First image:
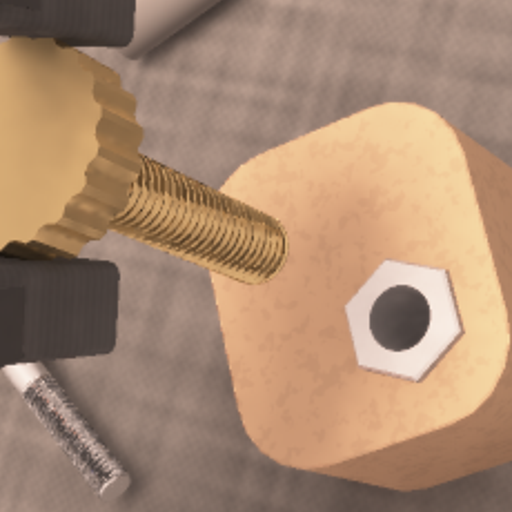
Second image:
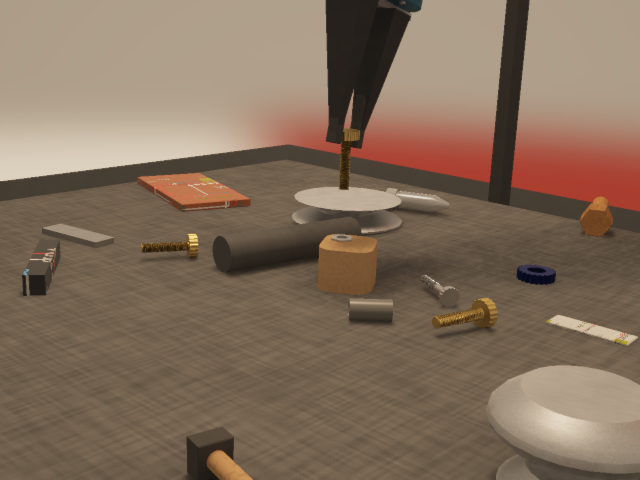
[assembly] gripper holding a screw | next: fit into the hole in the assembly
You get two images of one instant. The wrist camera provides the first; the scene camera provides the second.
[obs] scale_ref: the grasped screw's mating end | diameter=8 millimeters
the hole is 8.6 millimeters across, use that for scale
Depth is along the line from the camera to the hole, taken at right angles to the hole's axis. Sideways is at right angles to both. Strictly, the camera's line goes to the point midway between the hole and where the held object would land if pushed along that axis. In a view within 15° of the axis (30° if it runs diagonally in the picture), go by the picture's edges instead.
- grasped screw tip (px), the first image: [258, 250]
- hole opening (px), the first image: [399, 318]
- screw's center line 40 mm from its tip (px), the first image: [30, 149]
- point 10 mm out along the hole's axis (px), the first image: [365, 303]
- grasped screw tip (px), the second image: [343, 189]
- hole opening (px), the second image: [342, 237]
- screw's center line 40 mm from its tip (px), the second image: [346, 134]
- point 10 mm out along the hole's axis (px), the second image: [342, 224]
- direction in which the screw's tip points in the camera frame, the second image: [-0.04, 0.96, 0.26]
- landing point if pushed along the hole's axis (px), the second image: [341, 237]
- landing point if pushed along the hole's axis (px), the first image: [400, 313]
